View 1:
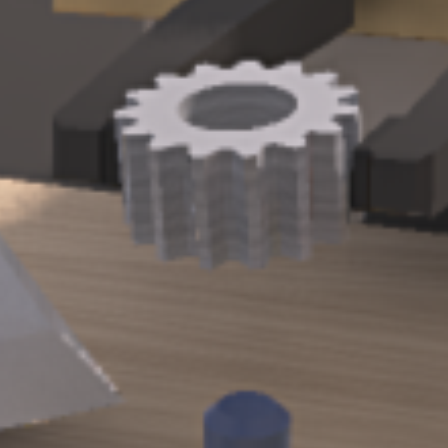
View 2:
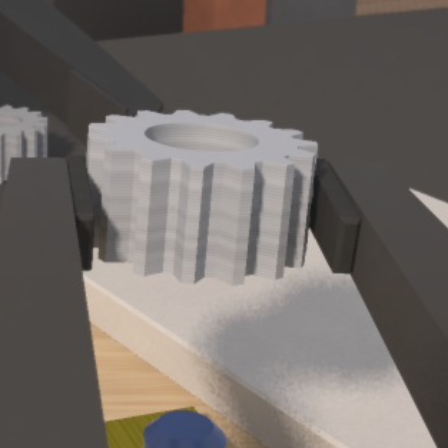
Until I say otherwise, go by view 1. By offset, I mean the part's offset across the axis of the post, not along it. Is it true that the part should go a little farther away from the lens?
Yes

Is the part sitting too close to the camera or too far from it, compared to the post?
Too close

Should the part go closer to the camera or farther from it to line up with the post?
Farther

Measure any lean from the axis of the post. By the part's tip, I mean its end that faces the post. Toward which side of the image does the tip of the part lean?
Right

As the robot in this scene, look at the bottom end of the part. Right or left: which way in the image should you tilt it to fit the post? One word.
left

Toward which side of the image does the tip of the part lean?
Right

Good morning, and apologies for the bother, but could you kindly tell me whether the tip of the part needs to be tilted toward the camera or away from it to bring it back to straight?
Toward
